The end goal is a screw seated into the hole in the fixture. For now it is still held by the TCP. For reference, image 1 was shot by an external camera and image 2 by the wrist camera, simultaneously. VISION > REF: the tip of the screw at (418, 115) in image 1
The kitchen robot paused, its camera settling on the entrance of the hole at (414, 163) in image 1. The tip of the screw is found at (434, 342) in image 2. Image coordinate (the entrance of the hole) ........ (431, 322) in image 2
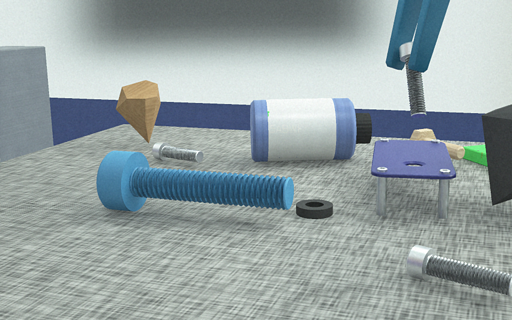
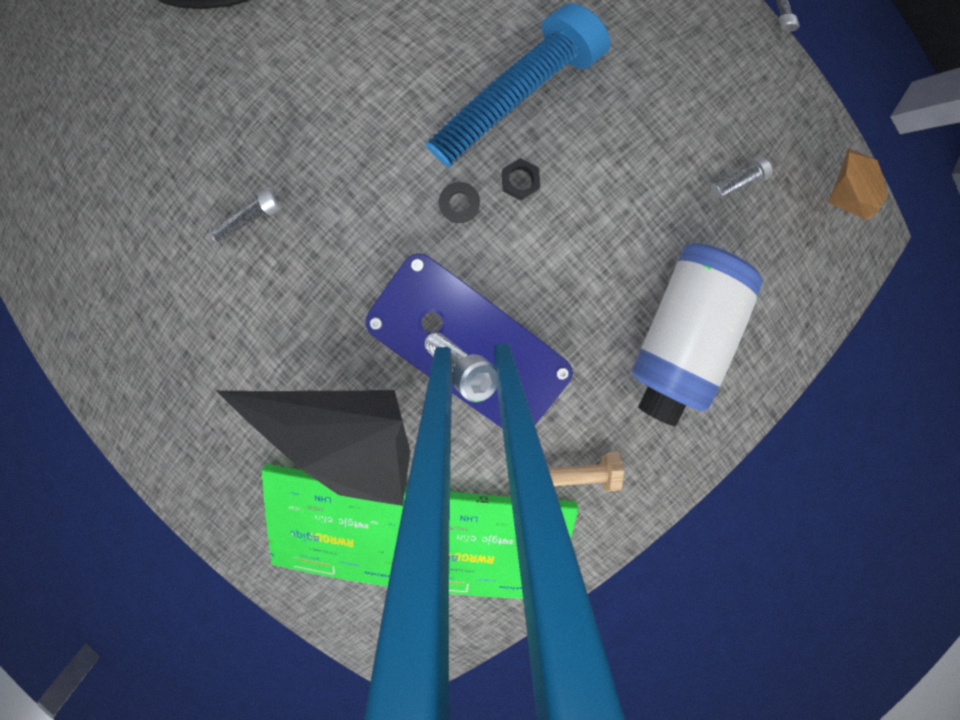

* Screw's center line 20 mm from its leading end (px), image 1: (414, 78)
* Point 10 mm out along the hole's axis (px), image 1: (414, 144)
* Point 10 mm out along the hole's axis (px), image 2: (429, 325)
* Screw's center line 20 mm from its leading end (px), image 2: (456, 361)
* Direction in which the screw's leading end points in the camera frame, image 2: [-0.43, -0.33, 0.84]
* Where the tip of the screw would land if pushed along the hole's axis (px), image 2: (439, 332)
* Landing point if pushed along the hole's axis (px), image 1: (416, 161)
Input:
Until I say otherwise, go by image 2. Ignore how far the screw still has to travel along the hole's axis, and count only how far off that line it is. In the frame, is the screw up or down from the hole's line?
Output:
It's down from the line in the frame.
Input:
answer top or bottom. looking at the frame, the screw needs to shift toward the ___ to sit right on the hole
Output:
top
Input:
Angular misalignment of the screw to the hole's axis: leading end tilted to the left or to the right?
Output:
Left
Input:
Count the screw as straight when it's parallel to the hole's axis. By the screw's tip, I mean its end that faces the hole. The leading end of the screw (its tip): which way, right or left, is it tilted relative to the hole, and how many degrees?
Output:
Left, 24.0°
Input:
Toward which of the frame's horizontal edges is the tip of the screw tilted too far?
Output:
Toward the top edge
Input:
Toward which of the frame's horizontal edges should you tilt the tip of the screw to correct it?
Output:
Toward the bottom edge
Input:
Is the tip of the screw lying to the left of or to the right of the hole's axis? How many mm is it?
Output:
3.0 mm right
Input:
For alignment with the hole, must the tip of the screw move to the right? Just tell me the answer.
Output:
No
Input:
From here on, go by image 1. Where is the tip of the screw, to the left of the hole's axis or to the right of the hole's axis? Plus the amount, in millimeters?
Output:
1.4 mm right
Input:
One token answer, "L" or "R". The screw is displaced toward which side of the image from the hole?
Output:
R
